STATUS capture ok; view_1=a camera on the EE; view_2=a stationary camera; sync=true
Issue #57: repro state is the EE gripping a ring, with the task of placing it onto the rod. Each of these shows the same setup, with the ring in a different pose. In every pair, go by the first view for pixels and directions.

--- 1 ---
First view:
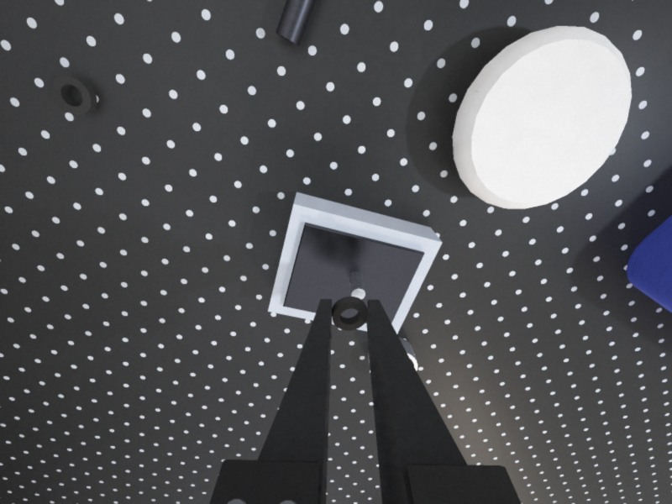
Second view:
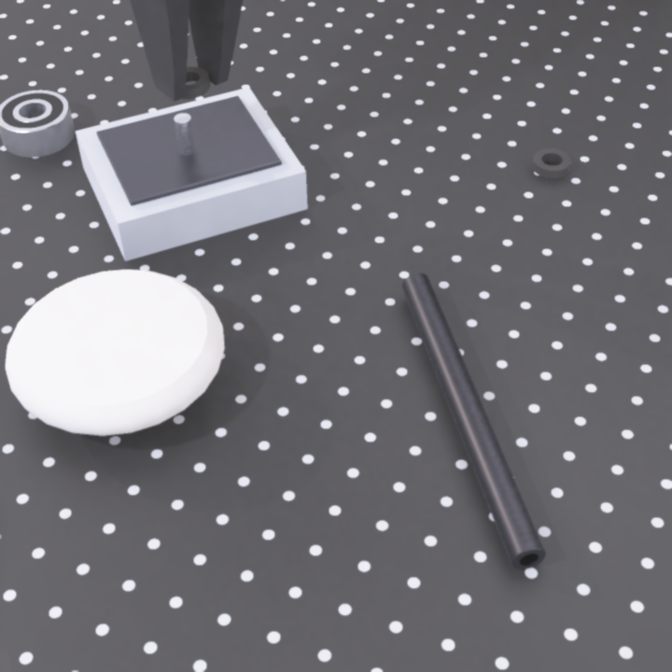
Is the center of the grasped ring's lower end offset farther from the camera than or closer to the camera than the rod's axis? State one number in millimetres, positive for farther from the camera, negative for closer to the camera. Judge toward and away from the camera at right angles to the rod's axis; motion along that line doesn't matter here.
-0.7

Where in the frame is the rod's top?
(358, 294)

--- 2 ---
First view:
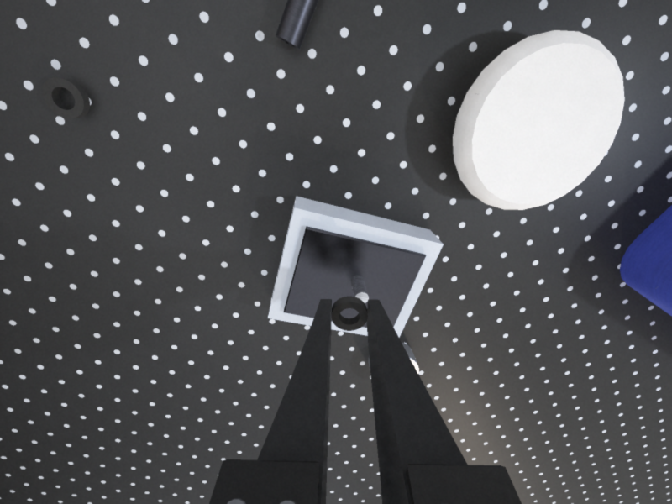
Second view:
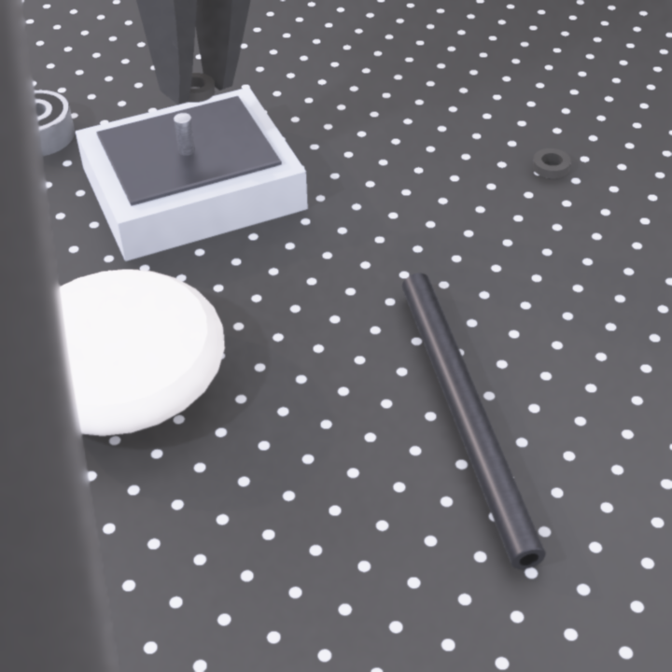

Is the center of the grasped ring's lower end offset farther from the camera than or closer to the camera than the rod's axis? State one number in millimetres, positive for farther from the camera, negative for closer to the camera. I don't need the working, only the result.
-1.5

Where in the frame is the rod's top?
(361, 298)
